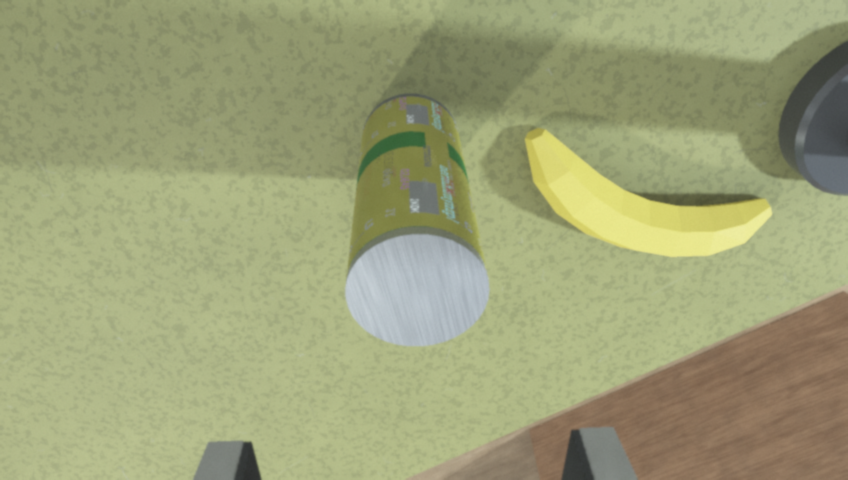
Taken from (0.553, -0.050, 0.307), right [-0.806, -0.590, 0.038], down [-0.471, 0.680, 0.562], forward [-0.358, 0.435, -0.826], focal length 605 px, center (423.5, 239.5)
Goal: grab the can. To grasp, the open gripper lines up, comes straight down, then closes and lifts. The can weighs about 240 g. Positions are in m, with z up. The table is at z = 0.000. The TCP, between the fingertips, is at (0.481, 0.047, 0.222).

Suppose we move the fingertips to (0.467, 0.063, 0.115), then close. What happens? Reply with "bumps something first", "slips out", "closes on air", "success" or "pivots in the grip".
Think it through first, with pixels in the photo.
Open fingertips: (324, 267) and (499, 262)
Their height above the table: 0.115 m
Way in: clear.
The fingers overlap it by 0.019 m from their tips.
Width at the pads: 0.052 m
Once gripped, the pads press on it head-on.
Weight: about 240 g
Center of mass: (413, 201), 0.001 m horizontally from the middle of where it's gripped
The pads can hold that.
Answer: success

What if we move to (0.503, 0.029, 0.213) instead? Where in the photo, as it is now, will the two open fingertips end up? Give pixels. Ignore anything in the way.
(218, 362) and (539, 351)

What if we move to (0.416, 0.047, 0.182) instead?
(468, 431) and (681, 423)

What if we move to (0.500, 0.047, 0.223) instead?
(182, 449) and (503, 437)
